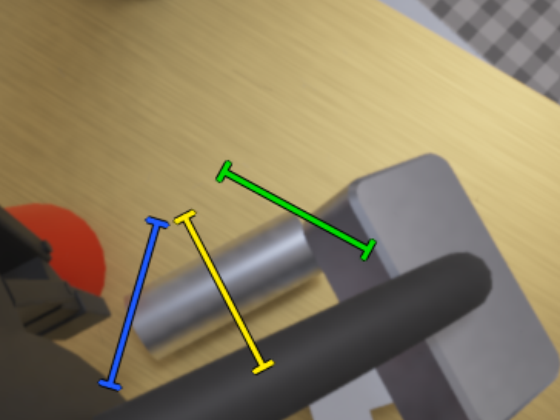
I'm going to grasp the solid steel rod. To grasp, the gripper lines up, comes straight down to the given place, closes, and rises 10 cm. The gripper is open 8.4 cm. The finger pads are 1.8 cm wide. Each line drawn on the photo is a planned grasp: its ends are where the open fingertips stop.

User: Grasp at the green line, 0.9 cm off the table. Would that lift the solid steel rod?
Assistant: No.
